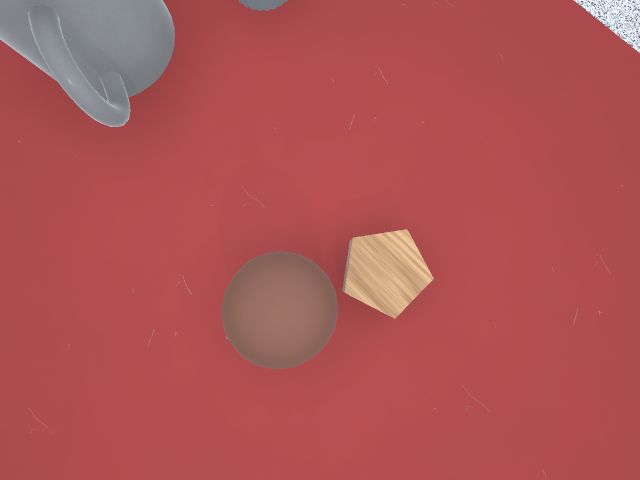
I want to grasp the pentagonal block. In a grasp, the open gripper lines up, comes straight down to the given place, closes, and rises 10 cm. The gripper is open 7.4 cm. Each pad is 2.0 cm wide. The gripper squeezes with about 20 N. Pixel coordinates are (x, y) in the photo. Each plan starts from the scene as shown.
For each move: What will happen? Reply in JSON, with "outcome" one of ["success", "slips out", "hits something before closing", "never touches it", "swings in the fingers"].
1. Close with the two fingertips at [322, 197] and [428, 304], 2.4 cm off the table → {"outcome": "never touches it"}
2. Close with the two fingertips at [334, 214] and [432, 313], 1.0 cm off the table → {"outcome": "success"}
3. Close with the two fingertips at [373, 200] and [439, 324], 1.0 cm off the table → {"outcome": "success"}
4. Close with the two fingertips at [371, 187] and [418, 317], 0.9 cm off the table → {"outcome": "success"}
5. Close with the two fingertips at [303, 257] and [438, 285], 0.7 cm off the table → {"outcome": "hits something before closing"}
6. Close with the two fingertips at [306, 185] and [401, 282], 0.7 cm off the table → {"outcome": "hits something before closing"}
